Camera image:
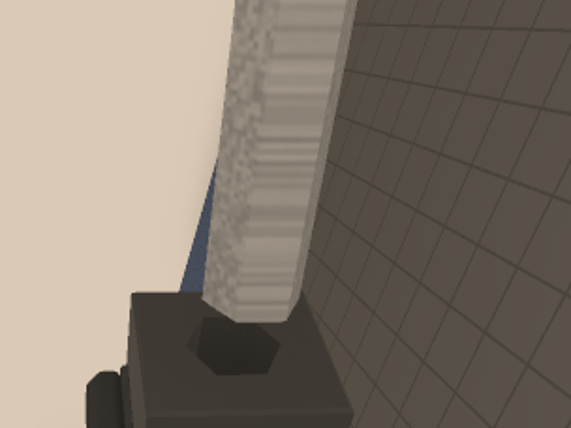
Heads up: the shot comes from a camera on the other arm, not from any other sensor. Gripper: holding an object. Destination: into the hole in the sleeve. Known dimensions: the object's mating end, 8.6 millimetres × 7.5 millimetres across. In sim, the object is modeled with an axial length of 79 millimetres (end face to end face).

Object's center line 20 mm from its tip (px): (286, 67)
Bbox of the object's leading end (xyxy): [209, 286, 289, 322]
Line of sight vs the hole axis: 48°
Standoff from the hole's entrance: 6.4 mm
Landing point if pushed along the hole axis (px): (238, 355)
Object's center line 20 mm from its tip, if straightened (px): (298, 82)
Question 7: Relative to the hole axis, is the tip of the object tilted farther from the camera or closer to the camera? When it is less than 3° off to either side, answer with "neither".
Closer
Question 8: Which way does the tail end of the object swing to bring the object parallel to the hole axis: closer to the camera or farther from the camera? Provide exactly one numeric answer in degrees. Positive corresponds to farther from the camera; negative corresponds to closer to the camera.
-10
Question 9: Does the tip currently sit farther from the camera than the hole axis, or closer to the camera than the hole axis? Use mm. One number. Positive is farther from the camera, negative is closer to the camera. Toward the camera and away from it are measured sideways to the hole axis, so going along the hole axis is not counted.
-1.4
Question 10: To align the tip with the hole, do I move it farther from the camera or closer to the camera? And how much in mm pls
Farther, 1.4 mm
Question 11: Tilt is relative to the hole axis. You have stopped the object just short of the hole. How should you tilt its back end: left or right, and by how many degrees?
Right, 3°
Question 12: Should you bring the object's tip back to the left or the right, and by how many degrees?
The left, 3°
